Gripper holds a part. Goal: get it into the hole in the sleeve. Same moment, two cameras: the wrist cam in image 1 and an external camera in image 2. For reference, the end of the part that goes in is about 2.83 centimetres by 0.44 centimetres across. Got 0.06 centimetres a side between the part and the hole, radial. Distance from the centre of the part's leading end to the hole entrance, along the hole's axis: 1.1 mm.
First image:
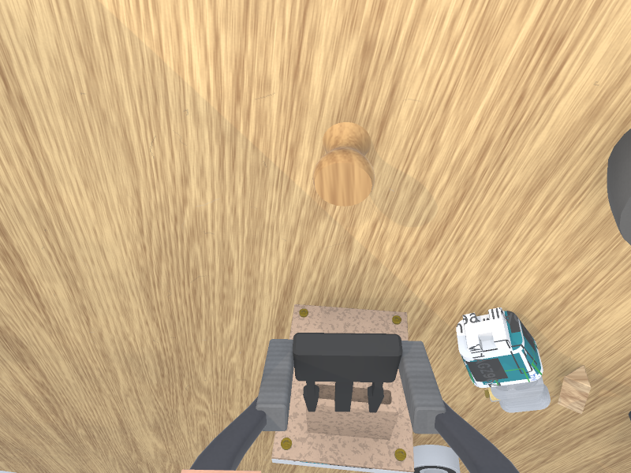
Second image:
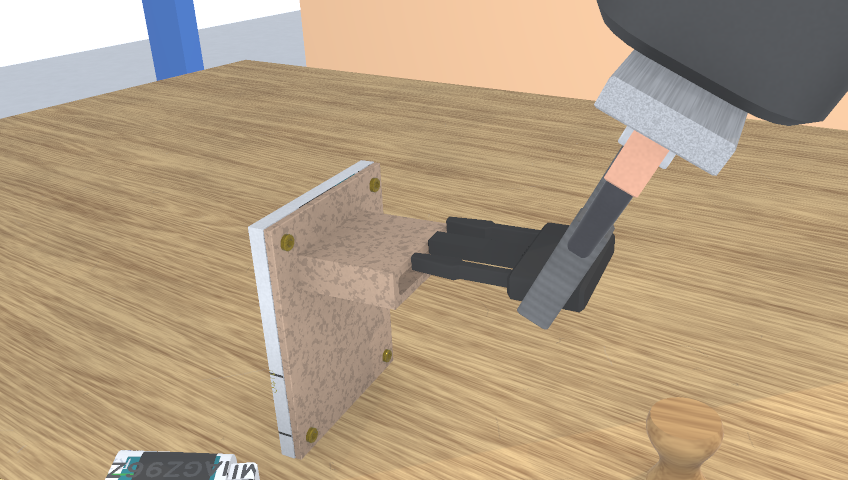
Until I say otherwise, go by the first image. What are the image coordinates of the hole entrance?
(352, 394)
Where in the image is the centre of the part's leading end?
(342, 406)
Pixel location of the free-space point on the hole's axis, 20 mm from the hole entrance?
(355, 370)
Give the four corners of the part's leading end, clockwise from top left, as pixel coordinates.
(308, 400), (376, 401), (376, 412), (307, 411)
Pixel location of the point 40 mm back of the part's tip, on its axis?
(346, 355)
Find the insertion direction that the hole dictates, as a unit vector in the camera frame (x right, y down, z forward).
[0.01, 0.67, 0.74]
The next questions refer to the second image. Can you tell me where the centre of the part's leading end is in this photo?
(431, 242)
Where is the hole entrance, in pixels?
(423, 264)
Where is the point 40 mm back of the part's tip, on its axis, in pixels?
(570, 265)
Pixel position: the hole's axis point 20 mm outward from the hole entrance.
(489, 276)
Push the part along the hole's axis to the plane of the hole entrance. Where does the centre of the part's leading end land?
(428, 241)
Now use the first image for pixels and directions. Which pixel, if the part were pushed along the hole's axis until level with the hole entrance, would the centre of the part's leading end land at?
(342, 407)
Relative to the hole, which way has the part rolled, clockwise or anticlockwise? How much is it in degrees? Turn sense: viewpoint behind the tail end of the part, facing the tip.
Anticlockwise, 4.2 degrees
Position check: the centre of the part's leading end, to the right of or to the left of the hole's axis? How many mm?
Left, 3.4 mm
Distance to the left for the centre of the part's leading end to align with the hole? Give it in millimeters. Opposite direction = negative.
-3.4
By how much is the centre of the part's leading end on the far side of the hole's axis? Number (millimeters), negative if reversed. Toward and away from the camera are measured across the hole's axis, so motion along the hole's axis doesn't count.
-5.7
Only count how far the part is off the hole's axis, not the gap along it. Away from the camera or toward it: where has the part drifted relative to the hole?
Toward it
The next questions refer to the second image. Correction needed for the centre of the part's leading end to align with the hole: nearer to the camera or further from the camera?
Nearer
